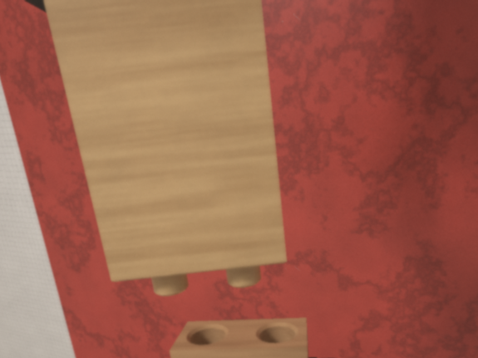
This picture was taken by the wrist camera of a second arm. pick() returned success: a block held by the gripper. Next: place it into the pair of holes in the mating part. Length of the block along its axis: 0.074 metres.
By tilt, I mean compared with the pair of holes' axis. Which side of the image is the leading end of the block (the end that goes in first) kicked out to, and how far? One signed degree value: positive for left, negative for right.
-2°

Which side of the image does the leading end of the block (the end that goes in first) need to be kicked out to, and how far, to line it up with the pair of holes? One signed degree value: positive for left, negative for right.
2°

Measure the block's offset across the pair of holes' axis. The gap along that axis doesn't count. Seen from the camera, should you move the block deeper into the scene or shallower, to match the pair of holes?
Shallower

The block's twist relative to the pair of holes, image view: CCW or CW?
CCW

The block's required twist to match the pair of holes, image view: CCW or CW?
CW

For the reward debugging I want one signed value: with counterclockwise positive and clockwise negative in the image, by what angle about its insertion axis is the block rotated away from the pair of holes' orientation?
7°

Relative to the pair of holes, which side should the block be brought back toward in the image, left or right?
Right

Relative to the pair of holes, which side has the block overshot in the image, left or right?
Left

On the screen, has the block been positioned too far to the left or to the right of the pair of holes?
It has been positioned too far to the left.
